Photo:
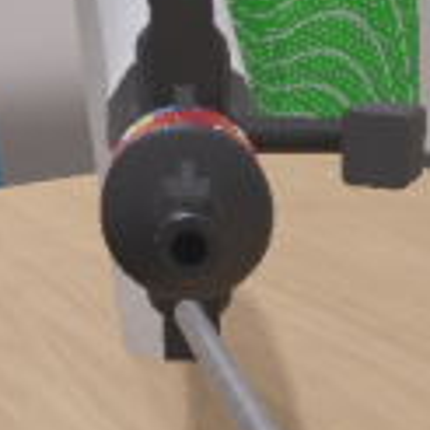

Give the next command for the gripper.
Tilt the gripped piece's tail end 9° to the left, pivoting on its leading end. Move the gripped piece 12.7 mm toward the viewer. Then guide it straight in.
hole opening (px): [189, 248]
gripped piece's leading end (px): [188, 313]
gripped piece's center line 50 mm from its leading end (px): [234, 391]
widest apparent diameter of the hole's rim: 38 px
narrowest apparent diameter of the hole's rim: 37 px
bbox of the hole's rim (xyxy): [170, 229, 208, 267]

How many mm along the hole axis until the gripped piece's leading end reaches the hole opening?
Can't tell exactly from nearly end-on: roughly 0 to 14 mm. A look from the side would settle it.
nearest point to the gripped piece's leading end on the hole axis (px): [189, 258]
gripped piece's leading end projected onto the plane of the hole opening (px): [187, 302]
